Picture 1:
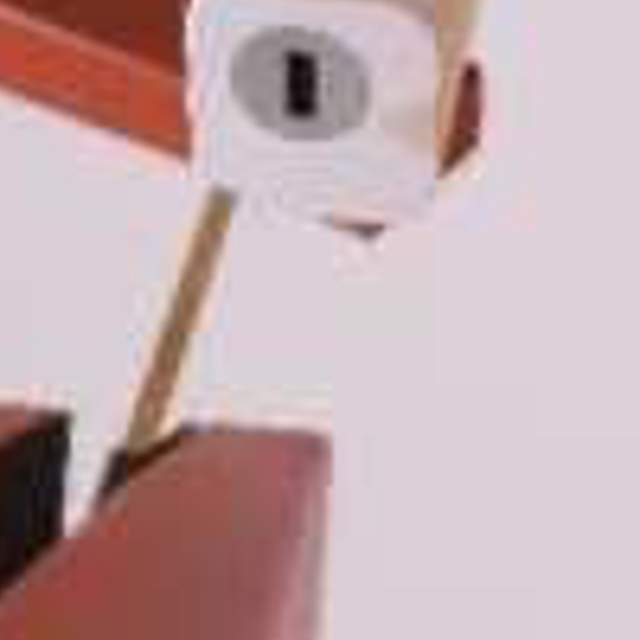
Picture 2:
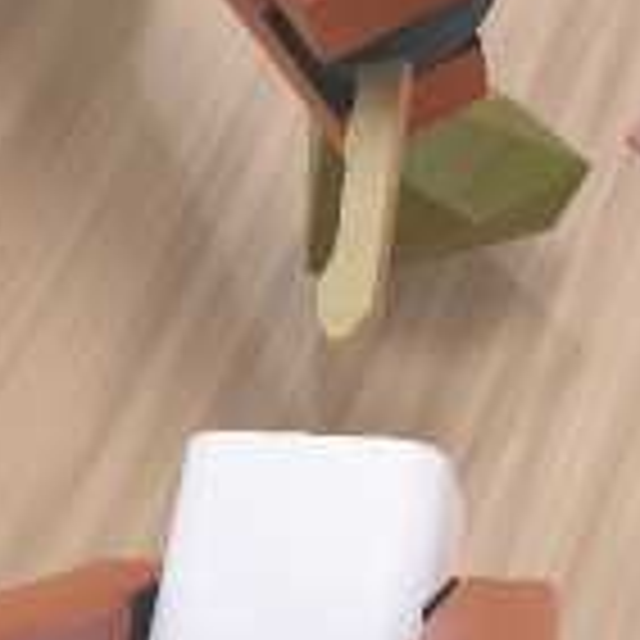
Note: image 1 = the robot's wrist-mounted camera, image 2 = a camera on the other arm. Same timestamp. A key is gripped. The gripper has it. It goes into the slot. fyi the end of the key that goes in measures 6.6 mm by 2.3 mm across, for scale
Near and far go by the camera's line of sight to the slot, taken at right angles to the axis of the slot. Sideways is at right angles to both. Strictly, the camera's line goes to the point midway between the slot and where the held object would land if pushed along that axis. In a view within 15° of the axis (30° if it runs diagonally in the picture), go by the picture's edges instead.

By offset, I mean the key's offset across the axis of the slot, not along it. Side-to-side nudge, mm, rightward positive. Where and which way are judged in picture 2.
-1.7 mm

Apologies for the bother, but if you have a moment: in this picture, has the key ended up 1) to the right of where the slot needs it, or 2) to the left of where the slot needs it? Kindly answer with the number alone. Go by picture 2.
1

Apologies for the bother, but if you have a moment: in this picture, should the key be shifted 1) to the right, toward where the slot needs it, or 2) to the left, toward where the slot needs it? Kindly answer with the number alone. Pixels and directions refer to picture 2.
2

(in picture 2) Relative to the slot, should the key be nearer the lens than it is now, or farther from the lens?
Farther

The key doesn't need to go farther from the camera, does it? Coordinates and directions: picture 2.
Yes, it does.
